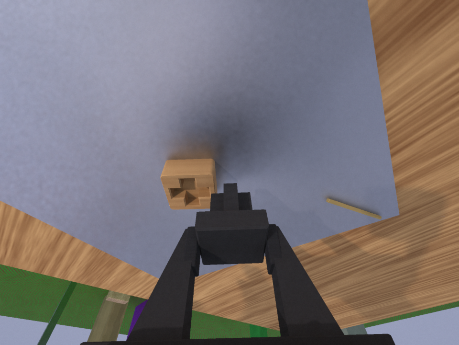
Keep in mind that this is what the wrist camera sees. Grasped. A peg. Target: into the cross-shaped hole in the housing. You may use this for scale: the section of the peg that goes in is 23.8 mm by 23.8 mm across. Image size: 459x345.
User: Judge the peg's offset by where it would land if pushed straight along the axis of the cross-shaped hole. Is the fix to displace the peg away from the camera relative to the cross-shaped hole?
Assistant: Yes
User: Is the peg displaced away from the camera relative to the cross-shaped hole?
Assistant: No
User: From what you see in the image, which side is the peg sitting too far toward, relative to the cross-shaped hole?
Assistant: The right
